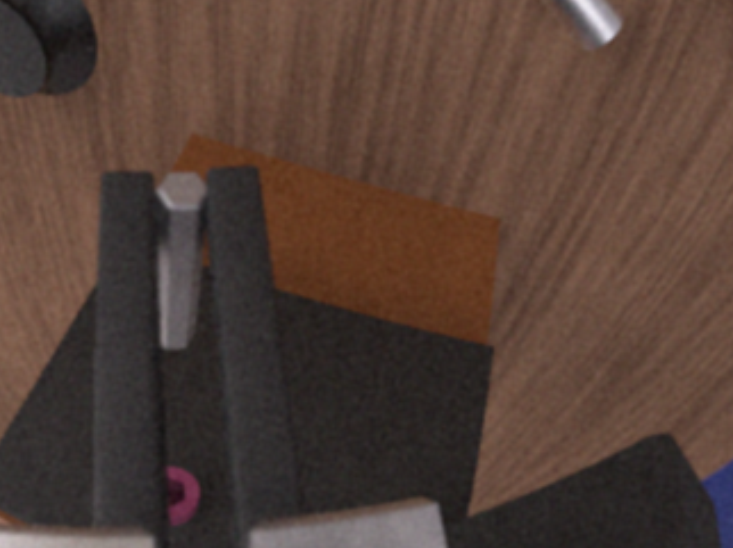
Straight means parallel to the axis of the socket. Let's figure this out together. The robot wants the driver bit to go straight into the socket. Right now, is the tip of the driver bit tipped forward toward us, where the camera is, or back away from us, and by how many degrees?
Back away from us, 2.8 degrees.
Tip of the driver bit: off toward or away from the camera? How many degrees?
Away, 2.8°
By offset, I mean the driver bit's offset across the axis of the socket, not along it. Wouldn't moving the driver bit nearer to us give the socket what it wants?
Yes
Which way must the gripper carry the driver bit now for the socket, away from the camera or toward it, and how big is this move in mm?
Toward the camera, 15 mm.
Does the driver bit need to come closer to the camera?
Yes.
